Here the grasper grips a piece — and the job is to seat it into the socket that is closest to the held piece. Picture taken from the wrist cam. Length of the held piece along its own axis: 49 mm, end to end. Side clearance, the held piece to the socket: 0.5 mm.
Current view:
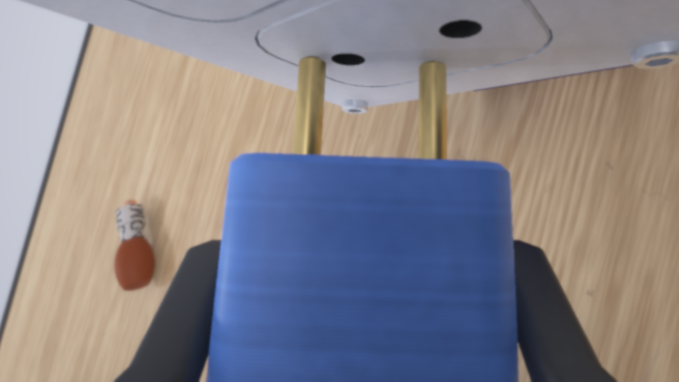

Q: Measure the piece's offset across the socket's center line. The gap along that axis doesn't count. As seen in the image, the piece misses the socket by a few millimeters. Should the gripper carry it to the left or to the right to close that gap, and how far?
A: To the right, 3.8 mm
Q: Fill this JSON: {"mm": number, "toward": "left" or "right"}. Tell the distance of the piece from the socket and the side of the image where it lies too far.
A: {"mm": 3.8, "toward": "left"}
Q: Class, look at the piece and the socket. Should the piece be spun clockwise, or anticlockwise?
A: anticlockwise
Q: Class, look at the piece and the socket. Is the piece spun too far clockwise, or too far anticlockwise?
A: clockwise
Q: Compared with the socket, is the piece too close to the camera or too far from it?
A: Too far
